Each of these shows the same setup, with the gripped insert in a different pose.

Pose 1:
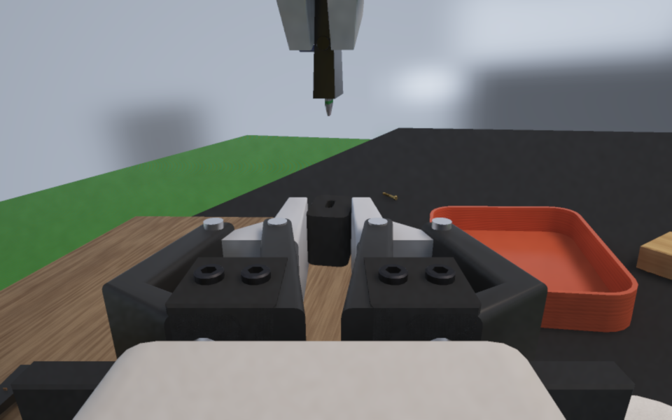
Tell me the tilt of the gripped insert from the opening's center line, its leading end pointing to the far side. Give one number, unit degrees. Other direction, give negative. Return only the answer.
0

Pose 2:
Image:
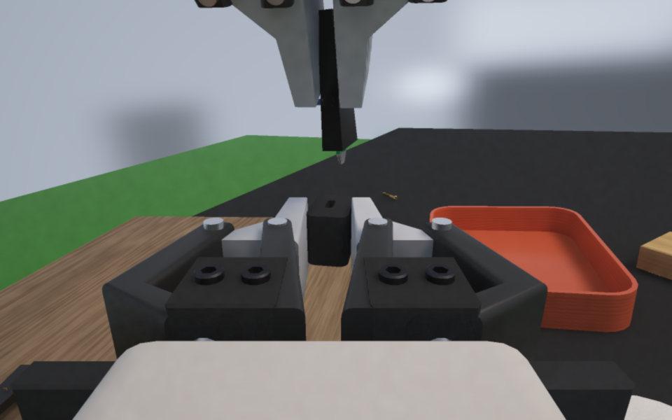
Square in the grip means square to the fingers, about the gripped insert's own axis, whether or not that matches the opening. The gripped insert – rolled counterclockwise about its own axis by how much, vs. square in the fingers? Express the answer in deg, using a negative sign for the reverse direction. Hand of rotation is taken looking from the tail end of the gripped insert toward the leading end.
-9
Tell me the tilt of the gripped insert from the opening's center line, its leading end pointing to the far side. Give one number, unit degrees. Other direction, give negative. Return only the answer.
-1

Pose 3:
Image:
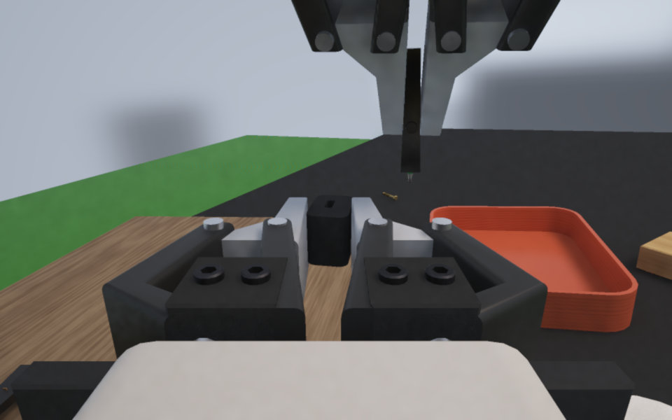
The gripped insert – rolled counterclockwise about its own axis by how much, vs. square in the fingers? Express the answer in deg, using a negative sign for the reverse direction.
0
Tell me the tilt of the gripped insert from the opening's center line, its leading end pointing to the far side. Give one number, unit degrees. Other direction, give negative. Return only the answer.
1

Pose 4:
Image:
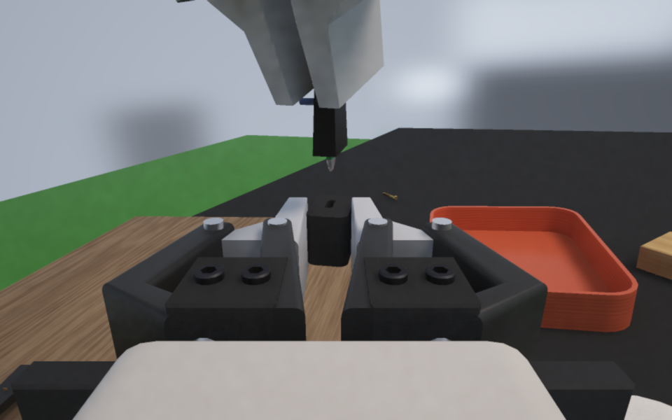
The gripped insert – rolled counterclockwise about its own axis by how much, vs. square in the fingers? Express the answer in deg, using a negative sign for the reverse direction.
21
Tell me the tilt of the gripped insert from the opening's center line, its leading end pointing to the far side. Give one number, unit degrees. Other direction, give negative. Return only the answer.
0

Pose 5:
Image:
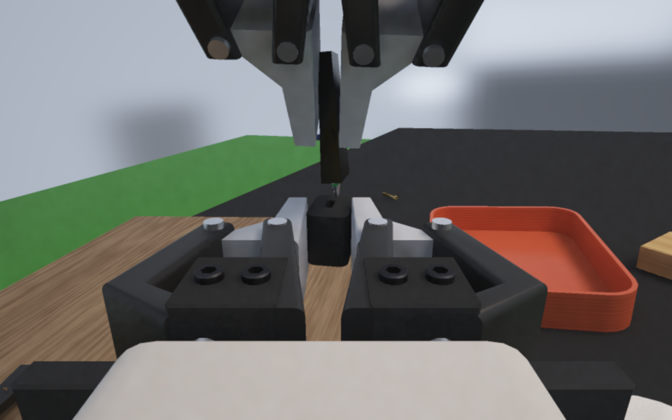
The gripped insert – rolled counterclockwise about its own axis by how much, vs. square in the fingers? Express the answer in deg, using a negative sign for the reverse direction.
-8
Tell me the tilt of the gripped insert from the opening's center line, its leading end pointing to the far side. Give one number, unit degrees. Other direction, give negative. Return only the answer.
-5

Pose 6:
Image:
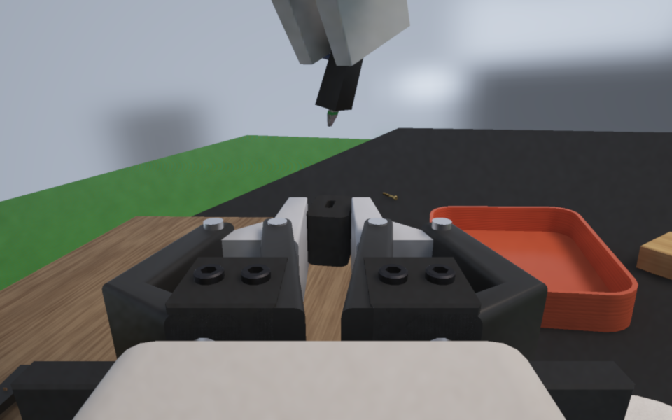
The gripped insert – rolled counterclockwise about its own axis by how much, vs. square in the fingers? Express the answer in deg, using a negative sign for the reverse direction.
30
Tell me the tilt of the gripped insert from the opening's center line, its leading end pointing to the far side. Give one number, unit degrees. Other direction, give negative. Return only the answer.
0
